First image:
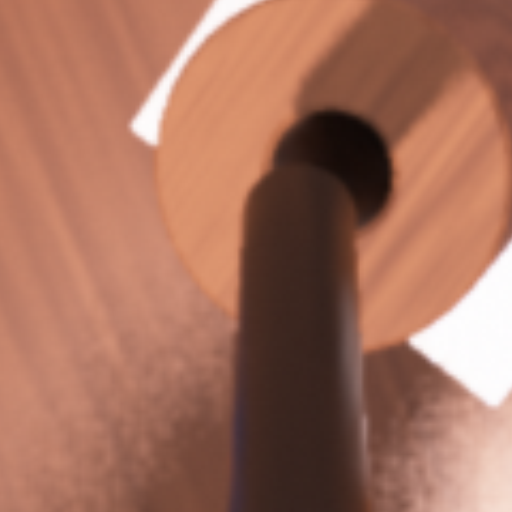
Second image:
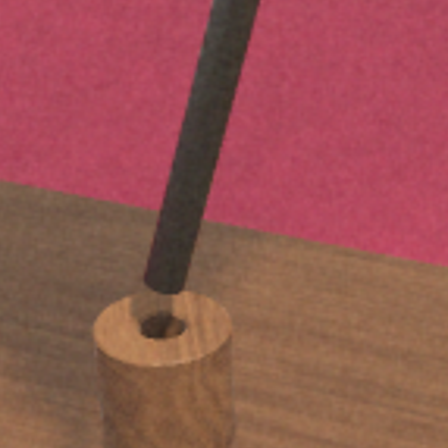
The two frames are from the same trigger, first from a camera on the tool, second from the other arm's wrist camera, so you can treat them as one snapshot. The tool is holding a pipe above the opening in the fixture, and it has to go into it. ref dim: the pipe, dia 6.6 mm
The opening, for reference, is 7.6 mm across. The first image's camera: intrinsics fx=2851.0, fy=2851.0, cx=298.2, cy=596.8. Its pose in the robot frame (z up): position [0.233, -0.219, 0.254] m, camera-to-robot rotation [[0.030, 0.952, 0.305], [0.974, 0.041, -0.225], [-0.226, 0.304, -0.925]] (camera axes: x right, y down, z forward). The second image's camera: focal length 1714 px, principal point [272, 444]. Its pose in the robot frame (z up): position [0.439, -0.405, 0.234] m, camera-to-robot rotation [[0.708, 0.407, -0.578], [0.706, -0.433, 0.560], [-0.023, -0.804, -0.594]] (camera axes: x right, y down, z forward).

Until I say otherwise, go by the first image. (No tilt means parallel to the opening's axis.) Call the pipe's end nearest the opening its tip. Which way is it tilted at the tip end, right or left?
left

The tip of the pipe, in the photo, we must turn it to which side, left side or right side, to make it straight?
right

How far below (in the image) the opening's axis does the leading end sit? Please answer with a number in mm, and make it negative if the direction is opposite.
+1.2

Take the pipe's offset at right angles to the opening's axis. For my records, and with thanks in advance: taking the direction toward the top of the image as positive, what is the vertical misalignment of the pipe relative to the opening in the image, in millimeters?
-1.2 mm

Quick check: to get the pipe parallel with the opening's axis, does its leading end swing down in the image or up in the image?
down

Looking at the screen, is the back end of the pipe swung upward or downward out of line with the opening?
downward
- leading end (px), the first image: [298, 218]
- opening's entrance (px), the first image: [330, 174]
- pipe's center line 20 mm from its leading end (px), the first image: [298, 353]
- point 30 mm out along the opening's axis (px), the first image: [201, 273]
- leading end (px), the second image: [163, 283]
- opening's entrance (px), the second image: [162, 324]
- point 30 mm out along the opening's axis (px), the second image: [149, 154]
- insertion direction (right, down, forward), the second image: [0.02, 0.80, 0.59]
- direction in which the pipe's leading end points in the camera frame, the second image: [-0.25, 0.80, 0.55]
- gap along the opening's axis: 8.2 mm
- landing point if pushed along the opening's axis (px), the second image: [166, 327]
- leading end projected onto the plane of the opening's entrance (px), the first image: [329, 193]
